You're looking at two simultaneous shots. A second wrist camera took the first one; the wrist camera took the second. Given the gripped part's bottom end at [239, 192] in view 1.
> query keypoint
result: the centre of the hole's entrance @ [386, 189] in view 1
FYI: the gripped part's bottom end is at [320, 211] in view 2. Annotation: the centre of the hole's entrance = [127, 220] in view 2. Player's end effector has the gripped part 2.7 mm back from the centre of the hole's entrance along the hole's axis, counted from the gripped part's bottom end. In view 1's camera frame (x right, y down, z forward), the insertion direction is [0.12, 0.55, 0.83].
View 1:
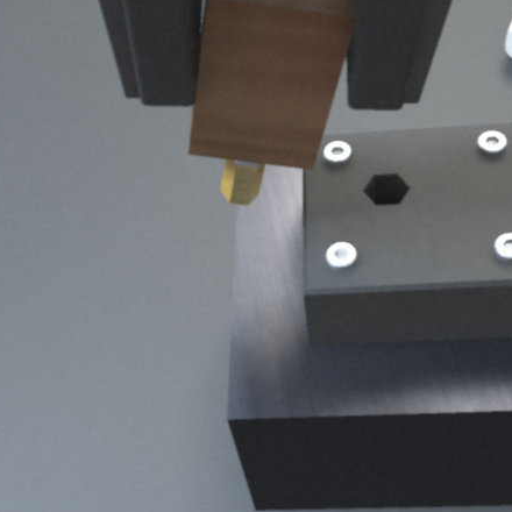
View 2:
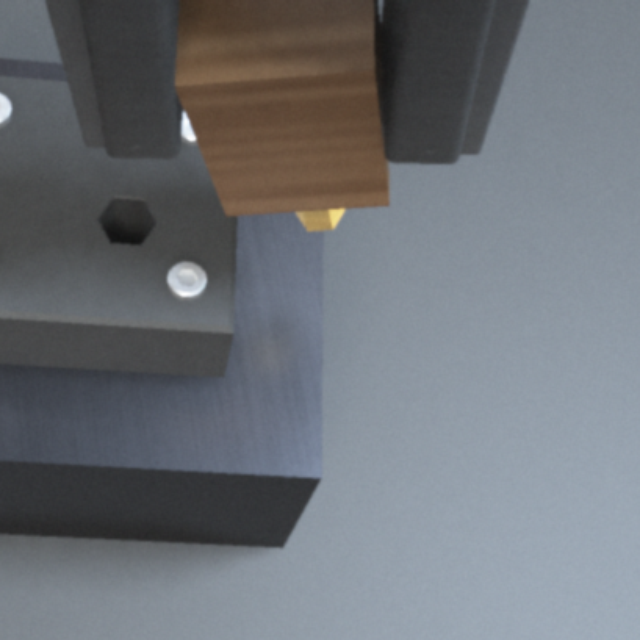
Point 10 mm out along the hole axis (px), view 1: [387, 140]
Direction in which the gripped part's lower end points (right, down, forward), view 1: [-0.15, 0.58, 0.80]
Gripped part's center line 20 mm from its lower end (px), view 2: [297, 114]
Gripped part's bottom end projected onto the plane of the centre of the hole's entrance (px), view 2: [316, 223]
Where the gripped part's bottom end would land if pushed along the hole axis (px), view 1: [241, 205]
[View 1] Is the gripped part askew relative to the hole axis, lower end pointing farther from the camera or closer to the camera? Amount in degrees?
2° closer
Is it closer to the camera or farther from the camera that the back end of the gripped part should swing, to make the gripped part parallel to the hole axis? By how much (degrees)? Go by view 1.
2° closer
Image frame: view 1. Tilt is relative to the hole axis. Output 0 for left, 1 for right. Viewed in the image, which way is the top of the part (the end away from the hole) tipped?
1
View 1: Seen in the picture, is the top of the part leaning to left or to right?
right
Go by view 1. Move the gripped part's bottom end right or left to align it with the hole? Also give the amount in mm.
21.6 mm right
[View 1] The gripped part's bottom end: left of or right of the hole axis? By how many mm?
21.6 mm left
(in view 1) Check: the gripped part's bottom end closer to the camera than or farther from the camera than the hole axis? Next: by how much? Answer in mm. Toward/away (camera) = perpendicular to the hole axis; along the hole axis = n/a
0.3 mm closer
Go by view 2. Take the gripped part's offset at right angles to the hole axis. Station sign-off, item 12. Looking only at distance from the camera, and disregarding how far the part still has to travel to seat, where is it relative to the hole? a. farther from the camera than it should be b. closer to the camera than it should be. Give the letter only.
a
